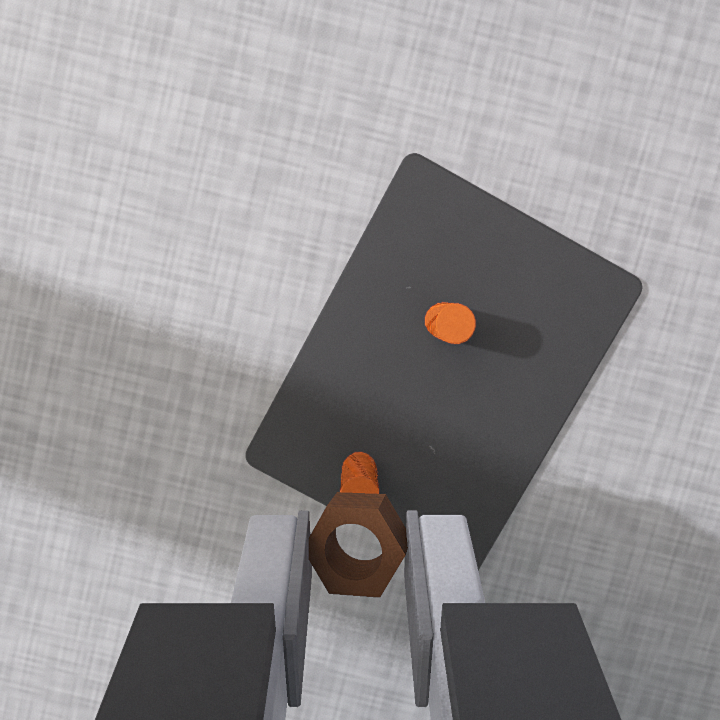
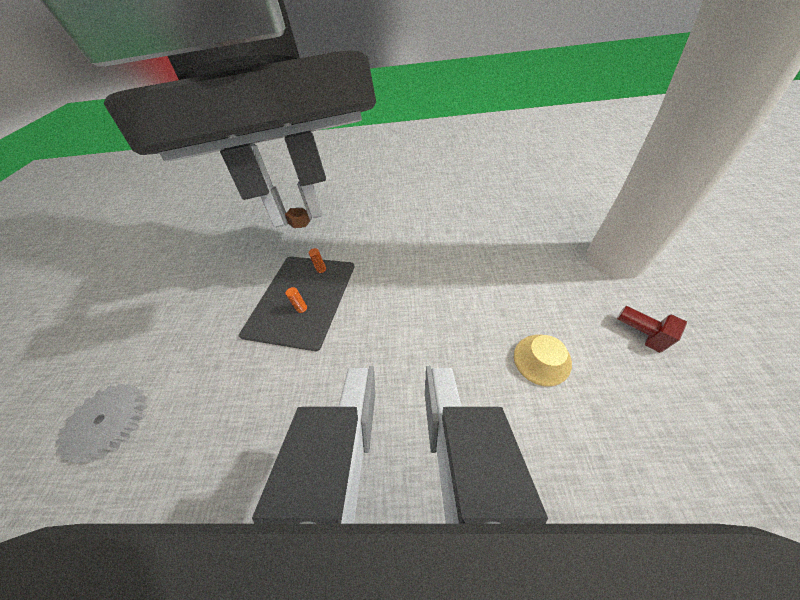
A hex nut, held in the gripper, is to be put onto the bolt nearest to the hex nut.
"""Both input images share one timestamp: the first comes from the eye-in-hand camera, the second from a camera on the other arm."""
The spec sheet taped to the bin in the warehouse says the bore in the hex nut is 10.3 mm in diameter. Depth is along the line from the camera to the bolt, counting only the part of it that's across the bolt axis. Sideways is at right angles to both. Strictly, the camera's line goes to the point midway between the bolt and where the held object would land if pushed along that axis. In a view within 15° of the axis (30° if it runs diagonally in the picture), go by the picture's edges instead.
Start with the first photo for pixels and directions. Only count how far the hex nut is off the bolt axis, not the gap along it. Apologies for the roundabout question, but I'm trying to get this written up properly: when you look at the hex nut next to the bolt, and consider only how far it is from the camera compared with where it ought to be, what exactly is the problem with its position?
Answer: It's too close to the camera
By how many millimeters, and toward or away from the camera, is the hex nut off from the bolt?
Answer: 4 mm toward the camera.
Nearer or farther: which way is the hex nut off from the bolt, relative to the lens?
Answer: Nearer
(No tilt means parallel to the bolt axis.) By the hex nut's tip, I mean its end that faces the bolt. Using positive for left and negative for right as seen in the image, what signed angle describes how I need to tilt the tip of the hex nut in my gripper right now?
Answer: 12°
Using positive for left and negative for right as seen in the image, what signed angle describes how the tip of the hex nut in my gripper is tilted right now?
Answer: -12°
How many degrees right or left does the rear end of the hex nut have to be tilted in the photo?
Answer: 12° right.
